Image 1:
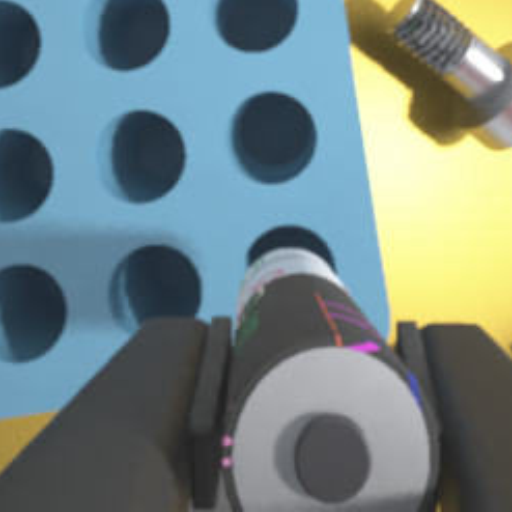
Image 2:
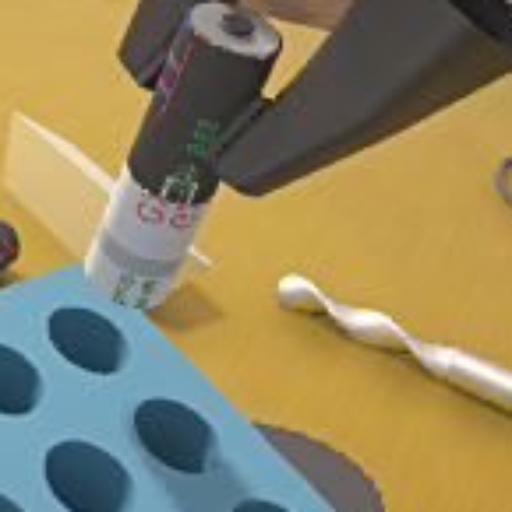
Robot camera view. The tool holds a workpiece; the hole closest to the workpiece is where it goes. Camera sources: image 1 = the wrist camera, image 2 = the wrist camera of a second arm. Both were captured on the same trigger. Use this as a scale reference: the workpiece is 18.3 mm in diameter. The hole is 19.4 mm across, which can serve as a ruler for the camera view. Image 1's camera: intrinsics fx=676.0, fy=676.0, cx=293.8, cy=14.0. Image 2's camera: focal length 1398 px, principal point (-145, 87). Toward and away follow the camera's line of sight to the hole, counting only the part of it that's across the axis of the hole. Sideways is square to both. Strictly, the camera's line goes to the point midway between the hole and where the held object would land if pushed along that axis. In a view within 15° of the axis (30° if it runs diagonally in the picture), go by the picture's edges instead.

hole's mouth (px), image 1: (289, 273)
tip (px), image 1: (289, 302)
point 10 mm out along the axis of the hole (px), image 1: (289, 286)
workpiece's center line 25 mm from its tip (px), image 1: (298, 336)
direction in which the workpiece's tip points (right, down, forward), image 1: [-0.06, 0.22, 0.97]
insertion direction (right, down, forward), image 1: [-0.01, 0.12, 0.99]
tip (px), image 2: (126, 277)
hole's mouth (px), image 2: (88, 339)
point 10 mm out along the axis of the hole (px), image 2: (107, 308)
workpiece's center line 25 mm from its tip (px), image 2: (164, 189)
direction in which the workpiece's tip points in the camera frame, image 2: [-0.19, 0.79, 0.59]
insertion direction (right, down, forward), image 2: [-0.30, 0.76, 0.57]
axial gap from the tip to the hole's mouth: 1.97 cm
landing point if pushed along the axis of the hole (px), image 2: (88, 339)
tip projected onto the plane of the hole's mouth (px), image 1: (289, 273)
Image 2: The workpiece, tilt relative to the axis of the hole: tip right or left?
right
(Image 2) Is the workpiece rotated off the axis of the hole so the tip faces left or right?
right
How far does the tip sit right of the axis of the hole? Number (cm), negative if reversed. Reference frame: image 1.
0.00
